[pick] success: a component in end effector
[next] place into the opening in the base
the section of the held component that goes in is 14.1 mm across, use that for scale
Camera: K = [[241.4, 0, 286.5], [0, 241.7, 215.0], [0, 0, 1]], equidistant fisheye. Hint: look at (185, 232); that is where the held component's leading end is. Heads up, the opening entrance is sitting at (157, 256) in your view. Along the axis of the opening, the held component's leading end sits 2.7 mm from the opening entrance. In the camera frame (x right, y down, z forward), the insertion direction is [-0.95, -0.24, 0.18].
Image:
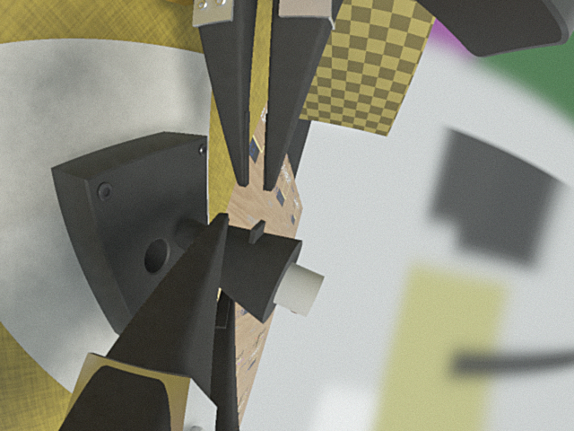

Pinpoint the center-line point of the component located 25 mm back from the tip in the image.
(232, 257)
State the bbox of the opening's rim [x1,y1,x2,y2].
[145, 239, 168, 273]
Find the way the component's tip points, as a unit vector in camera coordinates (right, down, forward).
[-0.90, -0.38, 0.20]
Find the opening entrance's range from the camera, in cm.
10.2 cm
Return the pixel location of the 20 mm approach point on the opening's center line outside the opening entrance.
(197, 273)
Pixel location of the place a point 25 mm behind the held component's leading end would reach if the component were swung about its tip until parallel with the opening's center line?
(235, 248)
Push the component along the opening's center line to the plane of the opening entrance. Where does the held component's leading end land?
(180, 230)
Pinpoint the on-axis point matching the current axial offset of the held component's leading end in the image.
(162, 258)
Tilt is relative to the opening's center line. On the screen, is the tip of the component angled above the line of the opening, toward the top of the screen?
Yes
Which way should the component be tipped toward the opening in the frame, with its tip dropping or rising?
dropping
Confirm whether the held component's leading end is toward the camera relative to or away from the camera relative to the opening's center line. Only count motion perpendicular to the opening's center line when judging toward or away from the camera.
away
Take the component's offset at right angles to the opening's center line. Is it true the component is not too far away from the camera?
No
